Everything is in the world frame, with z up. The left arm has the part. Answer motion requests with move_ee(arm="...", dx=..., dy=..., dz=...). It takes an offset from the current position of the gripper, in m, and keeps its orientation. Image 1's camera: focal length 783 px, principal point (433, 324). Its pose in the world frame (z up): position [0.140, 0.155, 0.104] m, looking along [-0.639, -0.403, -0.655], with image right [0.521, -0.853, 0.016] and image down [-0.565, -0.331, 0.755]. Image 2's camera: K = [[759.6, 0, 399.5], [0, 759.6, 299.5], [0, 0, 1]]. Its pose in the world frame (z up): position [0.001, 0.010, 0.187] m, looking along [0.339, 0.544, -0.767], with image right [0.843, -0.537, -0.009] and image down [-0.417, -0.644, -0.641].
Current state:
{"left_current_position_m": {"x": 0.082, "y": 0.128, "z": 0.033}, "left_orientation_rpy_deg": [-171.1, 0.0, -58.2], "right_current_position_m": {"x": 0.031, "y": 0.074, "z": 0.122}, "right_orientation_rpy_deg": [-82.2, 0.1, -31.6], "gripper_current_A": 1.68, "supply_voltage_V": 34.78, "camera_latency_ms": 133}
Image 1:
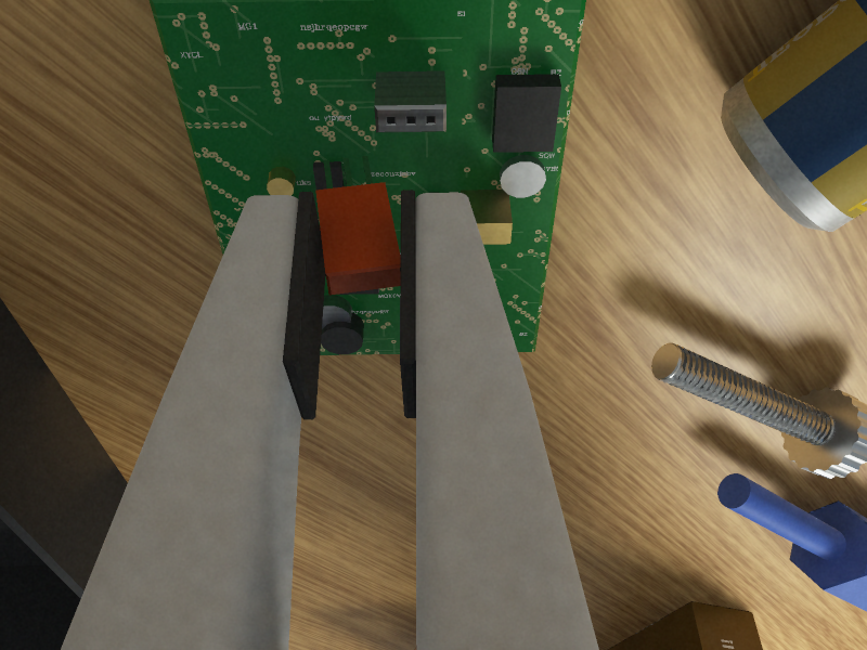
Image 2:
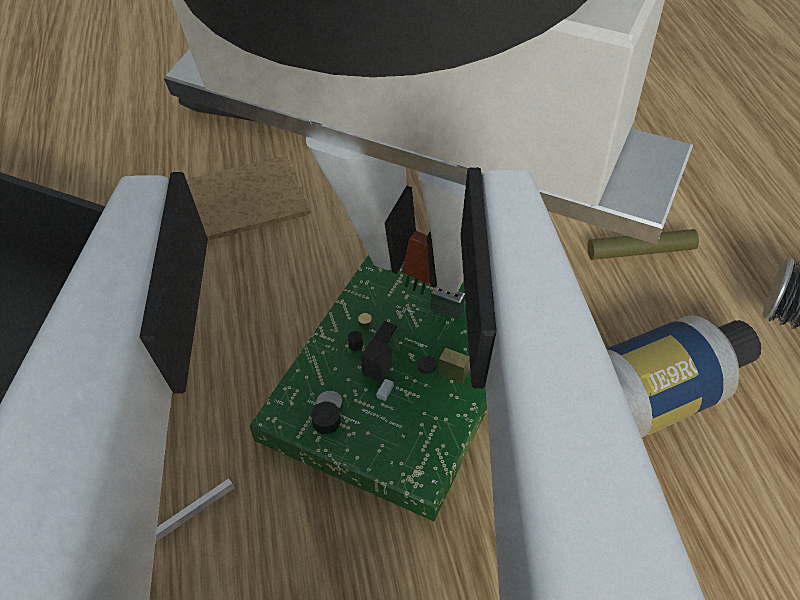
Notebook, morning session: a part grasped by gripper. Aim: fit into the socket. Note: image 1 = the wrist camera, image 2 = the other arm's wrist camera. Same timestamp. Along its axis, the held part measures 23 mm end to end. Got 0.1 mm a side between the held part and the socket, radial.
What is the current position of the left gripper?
{"x": 0.082, "y": 0.128, "z": 0.033}
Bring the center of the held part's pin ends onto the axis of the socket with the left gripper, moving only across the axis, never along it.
move_ee(arm="left", dx=0.009, dy=-0.005, dz=0.000)
